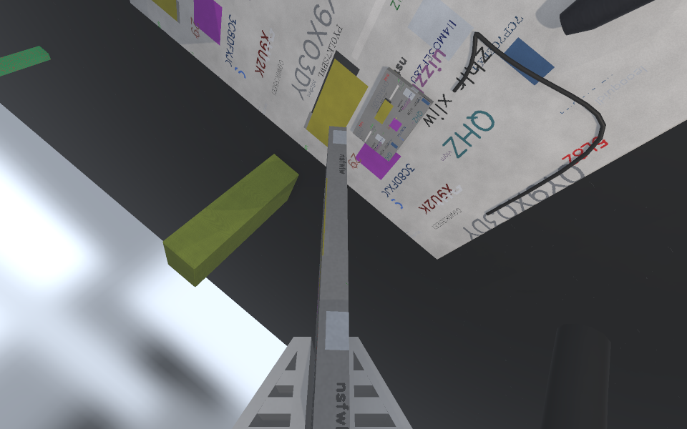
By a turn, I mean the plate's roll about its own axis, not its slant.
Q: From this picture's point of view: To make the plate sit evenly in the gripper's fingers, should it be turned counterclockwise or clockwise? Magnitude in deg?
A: Counterclockwise, 5 degrees
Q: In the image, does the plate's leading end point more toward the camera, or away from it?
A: Away
